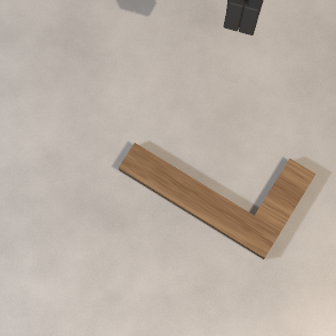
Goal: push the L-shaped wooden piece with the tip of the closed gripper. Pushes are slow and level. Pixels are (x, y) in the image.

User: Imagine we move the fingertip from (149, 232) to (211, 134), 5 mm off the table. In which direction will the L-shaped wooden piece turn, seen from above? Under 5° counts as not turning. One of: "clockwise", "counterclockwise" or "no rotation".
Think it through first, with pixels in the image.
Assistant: In the image, it goes mostly up.
The center of mass is at (223, 199).
The push's line passes left of the center of mass.
Pushing up, left of the center of mass, turns it clockwise.
Answer: clockwise
